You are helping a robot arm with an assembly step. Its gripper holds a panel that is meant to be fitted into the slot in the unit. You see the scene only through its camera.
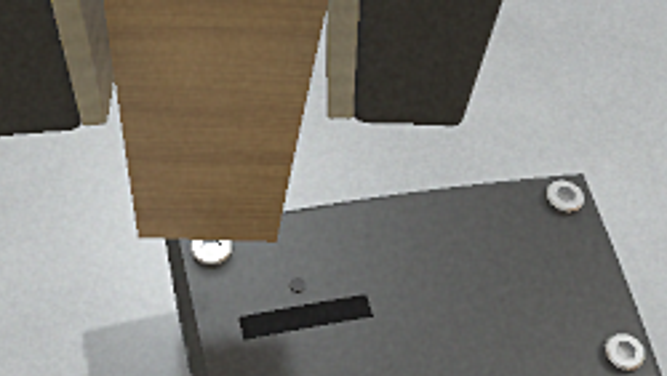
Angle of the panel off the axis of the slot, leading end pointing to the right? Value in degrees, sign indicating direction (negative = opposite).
-4
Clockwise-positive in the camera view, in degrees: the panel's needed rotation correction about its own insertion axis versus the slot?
-13°
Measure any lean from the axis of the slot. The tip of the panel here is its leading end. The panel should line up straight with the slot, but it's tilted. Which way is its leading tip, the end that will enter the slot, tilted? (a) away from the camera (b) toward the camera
a
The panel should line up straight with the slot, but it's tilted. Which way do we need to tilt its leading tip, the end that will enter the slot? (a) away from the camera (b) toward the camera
b
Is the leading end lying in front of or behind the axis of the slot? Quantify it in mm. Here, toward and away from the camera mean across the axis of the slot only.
behind, 4.8 mm
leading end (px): (207, 229)
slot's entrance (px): (305, 316)
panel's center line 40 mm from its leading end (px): (214, 40)
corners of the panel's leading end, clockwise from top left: (139, 217), (276, 221), (276, 243), (138, 239)
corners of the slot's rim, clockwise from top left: (238, 316), (366, 293), (373, 316), (243, 340)
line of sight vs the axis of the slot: 29°
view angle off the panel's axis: 22°
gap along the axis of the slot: 12.8 mm
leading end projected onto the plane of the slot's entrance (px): (213, 285)
